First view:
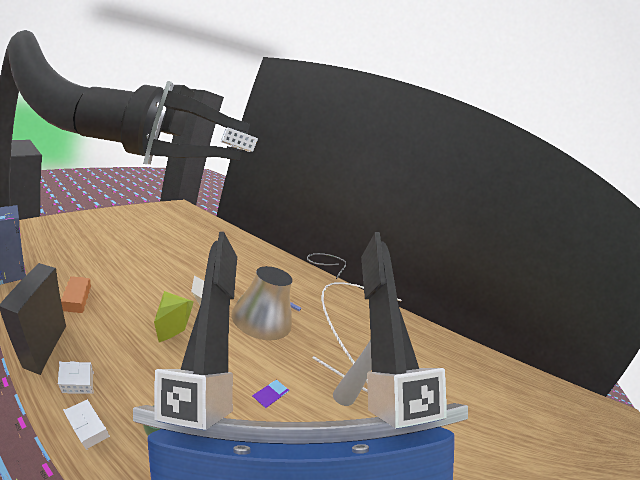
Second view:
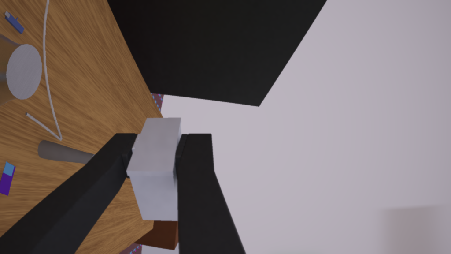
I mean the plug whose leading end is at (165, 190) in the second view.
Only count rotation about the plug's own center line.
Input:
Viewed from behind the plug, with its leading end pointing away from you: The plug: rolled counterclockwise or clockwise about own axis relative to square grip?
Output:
Counterclockwise

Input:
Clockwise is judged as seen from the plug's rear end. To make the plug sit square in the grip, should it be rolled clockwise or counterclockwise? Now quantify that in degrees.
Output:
4° clockwise

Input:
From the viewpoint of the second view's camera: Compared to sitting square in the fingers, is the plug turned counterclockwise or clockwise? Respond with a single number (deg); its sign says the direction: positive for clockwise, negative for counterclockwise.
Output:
-4

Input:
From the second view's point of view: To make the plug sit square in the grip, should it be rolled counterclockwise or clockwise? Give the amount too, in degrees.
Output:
4° clockwise
